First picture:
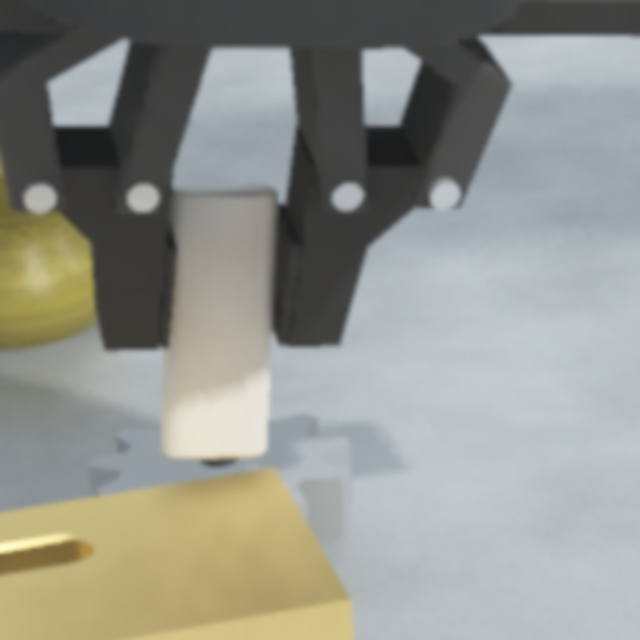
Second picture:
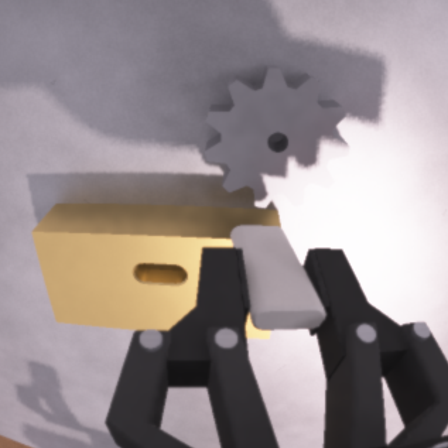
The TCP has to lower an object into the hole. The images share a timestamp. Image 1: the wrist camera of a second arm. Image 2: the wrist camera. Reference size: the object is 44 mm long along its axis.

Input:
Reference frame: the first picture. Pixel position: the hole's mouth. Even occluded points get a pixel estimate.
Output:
x=30, y=555
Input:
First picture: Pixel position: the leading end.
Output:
x=213, y=453
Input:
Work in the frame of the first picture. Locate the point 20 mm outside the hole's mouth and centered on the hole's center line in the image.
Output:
x=14, y=436
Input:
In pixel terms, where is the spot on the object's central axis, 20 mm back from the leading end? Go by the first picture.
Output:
x=217, y=335
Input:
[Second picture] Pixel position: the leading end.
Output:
x=257, y=234
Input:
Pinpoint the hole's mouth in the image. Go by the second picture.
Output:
x=159, y=274
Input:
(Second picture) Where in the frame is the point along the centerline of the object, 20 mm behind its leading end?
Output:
x=269, y=266
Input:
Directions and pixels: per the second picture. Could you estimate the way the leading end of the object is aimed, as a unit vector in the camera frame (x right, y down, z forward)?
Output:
[0.00, -0.50, 0.86]
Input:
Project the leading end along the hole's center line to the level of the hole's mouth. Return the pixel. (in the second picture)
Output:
x=257, y=230
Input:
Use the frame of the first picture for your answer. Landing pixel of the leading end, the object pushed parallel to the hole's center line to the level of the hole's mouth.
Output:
x=214, y=466
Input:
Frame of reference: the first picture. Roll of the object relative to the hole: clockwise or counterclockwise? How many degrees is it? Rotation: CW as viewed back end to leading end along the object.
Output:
1.2 degrees clockwise
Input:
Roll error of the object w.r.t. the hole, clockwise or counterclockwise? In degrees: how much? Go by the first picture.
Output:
1.2 degrees clockwise
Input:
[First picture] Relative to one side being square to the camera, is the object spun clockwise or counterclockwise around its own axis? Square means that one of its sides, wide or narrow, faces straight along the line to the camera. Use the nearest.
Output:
counterclockwise
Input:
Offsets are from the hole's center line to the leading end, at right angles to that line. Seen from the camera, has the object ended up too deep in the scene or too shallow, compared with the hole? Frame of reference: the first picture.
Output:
Too deep
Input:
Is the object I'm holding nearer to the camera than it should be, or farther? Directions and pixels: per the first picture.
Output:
It's farther than it should be.
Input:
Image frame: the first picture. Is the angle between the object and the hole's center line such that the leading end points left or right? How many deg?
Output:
7.1 degrees left
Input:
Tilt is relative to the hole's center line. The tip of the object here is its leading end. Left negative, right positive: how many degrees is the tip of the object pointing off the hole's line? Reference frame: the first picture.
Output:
-7.1°
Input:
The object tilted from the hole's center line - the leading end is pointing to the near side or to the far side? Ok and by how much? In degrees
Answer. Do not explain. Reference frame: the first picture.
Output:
5.5 degrees to the near side
